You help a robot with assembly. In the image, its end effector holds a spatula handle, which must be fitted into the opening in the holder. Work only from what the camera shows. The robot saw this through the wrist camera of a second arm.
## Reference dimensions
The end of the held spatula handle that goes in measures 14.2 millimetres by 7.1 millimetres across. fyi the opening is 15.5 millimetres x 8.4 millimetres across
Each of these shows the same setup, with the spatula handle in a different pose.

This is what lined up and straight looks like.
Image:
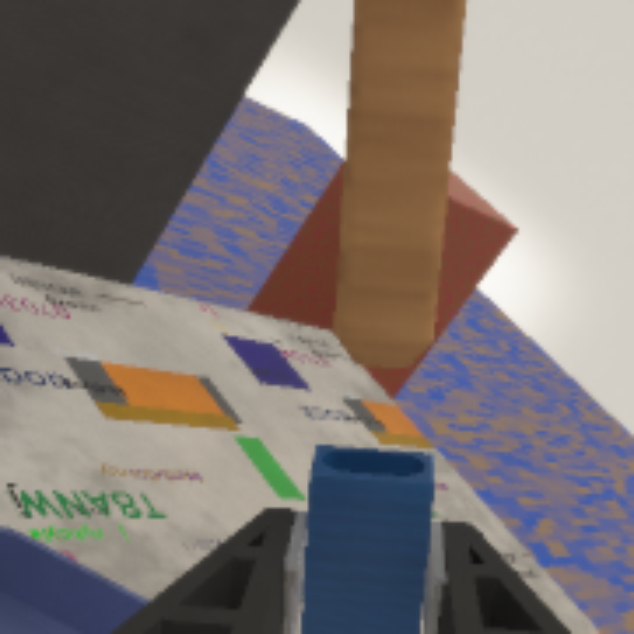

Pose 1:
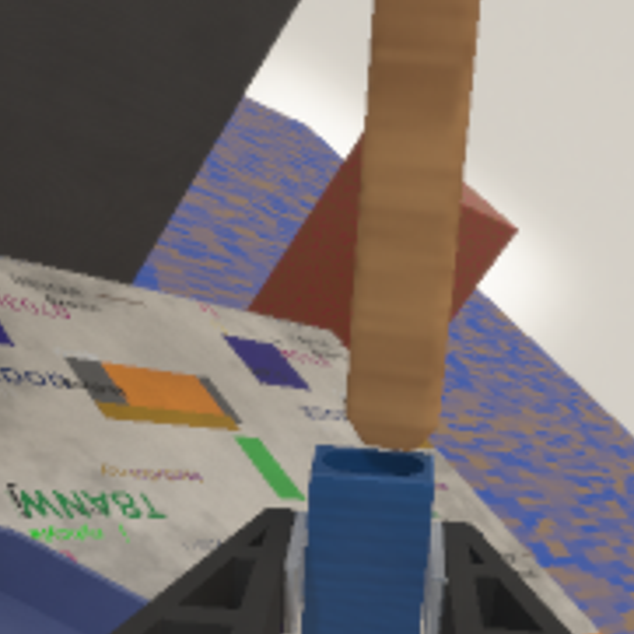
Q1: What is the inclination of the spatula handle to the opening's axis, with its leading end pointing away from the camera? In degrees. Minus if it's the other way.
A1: -4
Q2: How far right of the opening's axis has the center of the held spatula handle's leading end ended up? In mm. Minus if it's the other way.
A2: 2.2
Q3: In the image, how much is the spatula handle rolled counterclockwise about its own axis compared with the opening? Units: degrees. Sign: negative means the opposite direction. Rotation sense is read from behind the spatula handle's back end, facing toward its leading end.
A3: -13
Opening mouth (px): [373, 462]
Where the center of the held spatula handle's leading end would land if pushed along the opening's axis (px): [388, 463]

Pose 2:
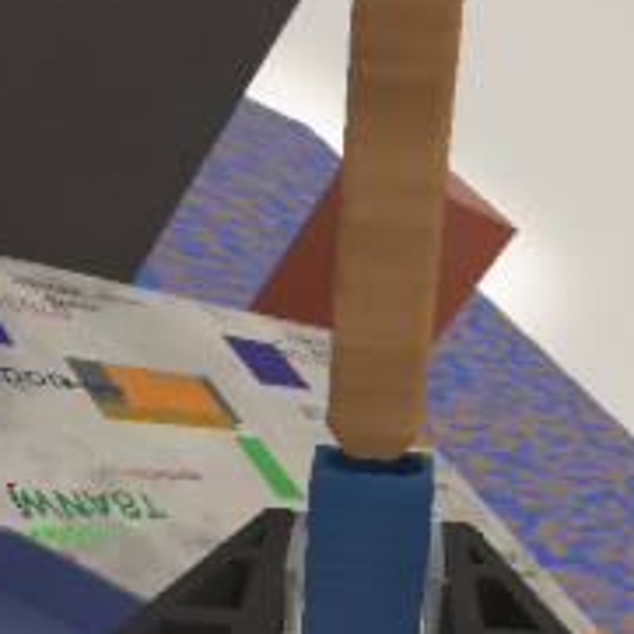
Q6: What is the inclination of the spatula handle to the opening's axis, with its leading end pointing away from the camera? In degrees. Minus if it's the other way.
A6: 0
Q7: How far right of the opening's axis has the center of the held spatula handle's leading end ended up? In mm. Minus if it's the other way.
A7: -0.3
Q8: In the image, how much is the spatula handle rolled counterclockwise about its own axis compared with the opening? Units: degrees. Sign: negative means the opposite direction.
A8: 0
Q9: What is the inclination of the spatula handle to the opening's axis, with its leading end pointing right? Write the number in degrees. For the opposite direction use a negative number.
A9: 0
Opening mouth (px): [373, 462]
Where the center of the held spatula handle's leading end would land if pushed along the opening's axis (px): [371, 462]

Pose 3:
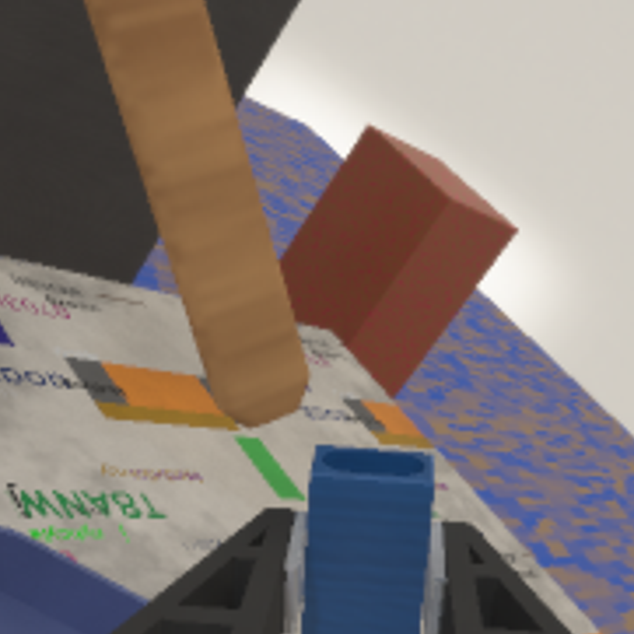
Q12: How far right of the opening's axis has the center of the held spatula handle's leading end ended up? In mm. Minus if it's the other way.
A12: -15.3
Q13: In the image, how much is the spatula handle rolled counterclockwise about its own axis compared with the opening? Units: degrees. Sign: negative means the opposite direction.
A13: 30
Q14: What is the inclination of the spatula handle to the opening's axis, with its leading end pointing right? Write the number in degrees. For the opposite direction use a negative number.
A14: 18
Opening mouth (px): [373, 462]
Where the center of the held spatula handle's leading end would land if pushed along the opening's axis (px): [269, 467]

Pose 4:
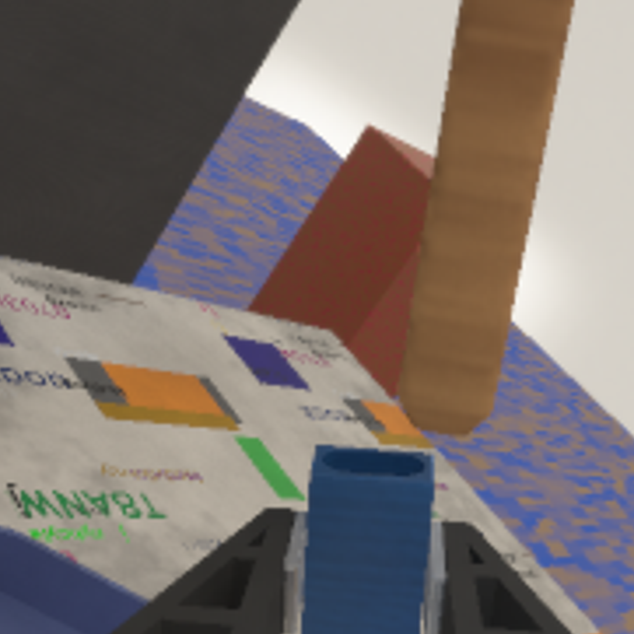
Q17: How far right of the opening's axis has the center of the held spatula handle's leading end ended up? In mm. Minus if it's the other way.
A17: 9.3
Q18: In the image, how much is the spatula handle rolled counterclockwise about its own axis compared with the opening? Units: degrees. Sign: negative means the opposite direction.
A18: -5
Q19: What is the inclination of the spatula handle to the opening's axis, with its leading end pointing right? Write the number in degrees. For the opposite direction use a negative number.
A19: -4
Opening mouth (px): [373, 462]
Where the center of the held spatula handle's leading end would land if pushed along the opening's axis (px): [435, 467]

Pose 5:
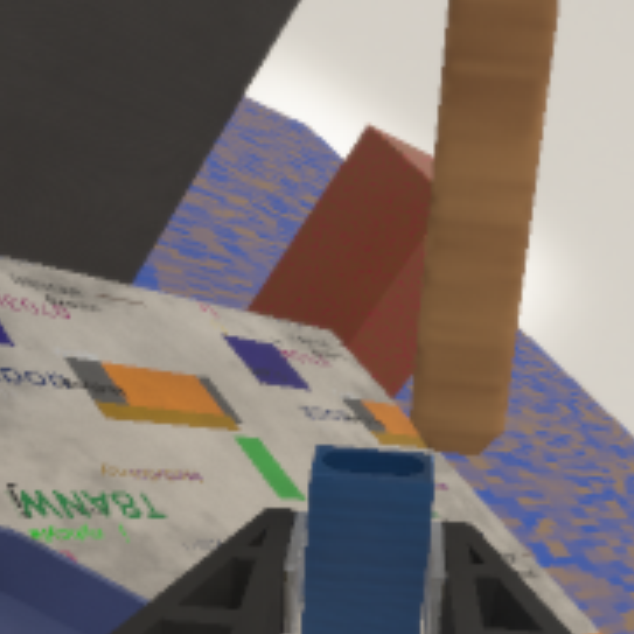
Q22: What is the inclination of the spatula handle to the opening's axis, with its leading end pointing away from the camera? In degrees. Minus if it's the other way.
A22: 0
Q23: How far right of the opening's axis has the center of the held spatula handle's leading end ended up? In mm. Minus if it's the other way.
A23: 11.9
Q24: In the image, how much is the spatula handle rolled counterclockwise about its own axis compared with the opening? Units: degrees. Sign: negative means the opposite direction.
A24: -5
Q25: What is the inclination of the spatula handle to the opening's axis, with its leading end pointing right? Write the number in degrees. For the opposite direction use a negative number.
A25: 0
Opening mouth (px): [373, 462]
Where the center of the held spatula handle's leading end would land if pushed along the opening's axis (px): [452, 463]

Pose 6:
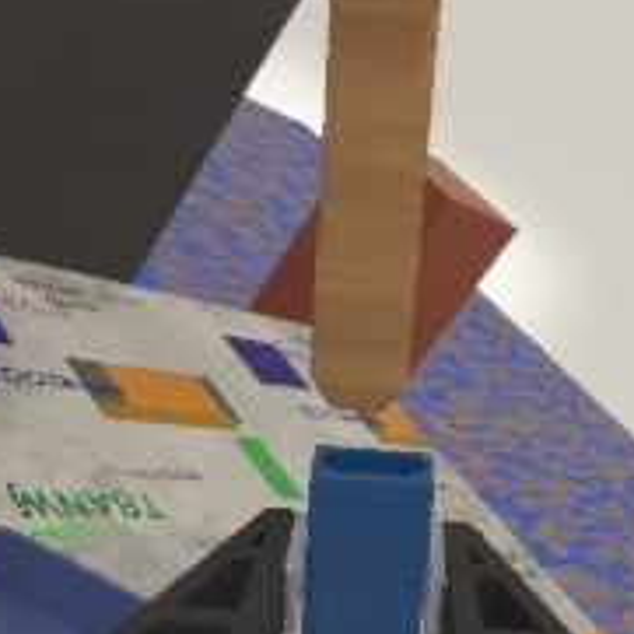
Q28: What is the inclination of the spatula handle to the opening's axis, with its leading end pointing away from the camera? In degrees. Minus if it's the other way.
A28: 0
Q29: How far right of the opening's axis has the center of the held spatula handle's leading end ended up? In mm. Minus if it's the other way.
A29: -3.2
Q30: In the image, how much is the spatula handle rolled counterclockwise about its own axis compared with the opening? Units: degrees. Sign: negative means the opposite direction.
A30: -5
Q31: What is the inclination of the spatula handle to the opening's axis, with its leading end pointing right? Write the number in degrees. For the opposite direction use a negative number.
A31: 0
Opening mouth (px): [373, 462]
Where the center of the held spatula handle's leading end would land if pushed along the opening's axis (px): [352, 460]

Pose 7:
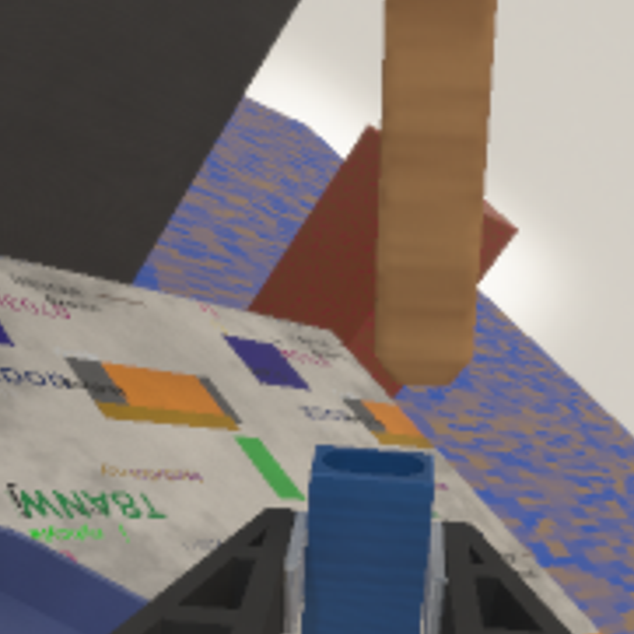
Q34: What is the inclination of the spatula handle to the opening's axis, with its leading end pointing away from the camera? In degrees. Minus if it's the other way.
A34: 0
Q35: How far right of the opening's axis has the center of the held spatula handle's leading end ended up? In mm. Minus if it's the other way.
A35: 6.1
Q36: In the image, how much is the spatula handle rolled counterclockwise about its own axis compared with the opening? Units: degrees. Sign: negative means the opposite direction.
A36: -3
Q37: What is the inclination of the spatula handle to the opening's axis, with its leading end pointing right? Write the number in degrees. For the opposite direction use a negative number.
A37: 3
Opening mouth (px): [373, 462]
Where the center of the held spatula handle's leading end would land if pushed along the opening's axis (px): [414, 467]
